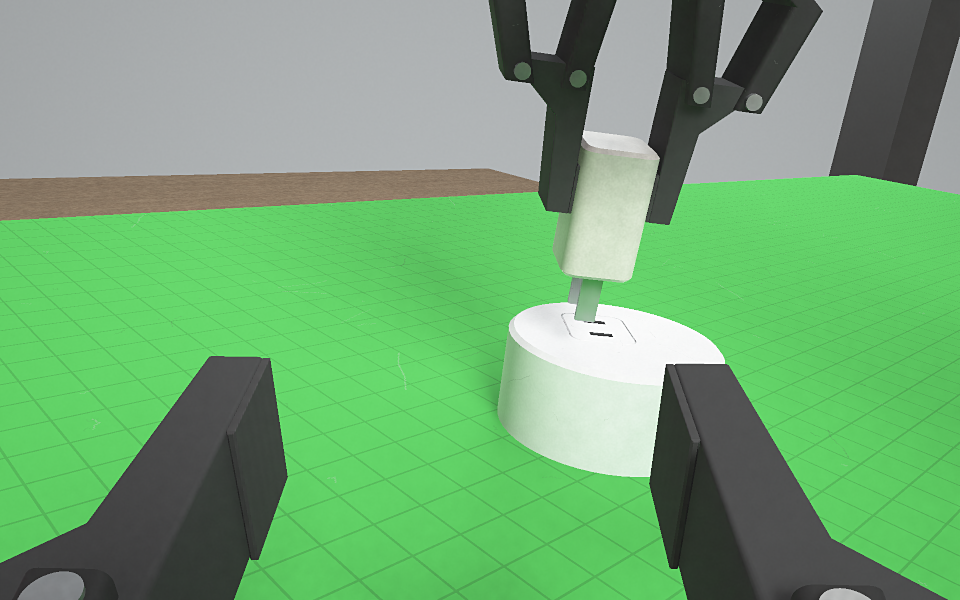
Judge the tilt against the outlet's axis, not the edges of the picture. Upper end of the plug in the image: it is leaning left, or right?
right

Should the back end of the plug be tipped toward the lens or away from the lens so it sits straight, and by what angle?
Away from the lens, 6°

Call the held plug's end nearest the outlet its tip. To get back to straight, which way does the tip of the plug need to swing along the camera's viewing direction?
Toward the camera

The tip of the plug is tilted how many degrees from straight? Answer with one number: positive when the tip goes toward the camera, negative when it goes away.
-6°

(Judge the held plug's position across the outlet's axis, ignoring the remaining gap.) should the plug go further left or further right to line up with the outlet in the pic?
further right

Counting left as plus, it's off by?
6.5 mm

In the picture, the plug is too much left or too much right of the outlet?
Too much left

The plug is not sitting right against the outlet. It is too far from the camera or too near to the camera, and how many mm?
Too near to the camera, by 19.6 mm.
